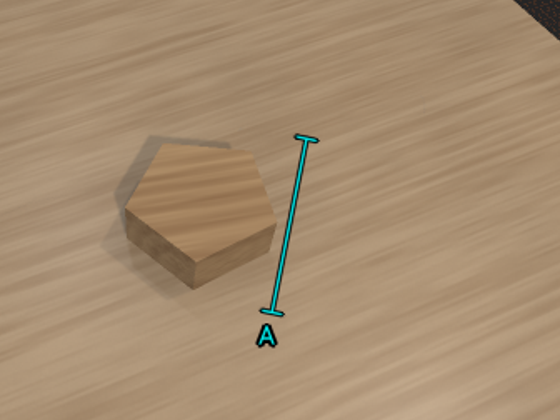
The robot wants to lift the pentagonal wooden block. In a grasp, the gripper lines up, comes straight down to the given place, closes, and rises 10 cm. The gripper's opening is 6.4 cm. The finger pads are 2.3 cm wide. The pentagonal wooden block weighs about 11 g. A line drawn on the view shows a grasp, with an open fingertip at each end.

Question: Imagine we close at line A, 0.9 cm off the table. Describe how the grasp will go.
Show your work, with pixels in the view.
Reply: Open fingertips: (271, 312) and (306, 138)
Way in: clear.
The fingers overlap it by 0.7 cm from their tips.
They only catch its edge, so the first finger pushes it aside.
Answer: A finger catches its edge, and pushes it aside.
